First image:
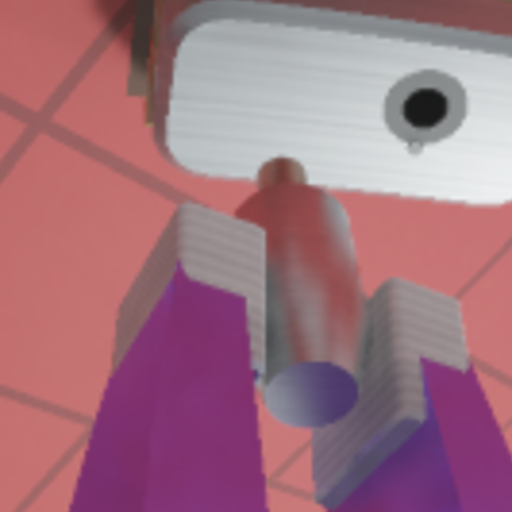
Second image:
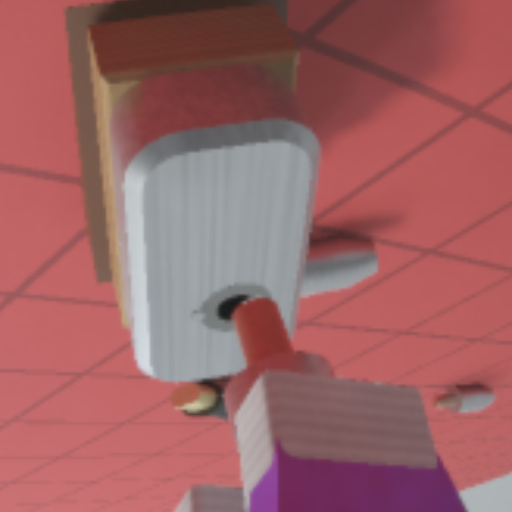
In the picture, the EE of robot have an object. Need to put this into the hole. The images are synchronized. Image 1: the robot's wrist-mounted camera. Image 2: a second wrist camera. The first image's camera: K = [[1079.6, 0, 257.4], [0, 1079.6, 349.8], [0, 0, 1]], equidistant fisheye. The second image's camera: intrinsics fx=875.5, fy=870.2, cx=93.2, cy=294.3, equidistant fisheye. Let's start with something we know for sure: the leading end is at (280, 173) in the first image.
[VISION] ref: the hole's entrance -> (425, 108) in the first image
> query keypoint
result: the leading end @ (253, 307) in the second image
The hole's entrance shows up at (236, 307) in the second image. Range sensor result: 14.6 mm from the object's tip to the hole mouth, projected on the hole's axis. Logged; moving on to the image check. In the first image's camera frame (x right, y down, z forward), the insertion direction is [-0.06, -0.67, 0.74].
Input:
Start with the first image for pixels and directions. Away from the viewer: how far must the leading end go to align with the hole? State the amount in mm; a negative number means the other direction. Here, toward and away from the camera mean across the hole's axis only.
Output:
5.5
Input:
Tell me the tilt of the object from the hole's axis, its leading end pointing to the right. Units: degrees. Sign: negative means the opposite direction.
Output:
0.0
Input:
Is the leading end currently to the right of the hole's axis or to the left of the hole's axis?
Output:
left
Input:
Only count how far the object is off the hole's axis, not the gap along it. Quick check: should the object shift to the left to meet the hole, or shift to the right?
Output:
It should shift to the right.
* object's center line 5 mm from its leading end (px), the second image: (264, 341)
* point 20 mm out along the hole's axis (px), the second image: (272, 425)
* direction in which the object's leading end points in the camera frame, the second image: [-0.14, -0.76, 0.64]
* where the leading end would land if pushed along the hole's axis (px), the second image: (224, 219)
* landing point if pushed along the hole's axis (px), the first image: (271, 107)
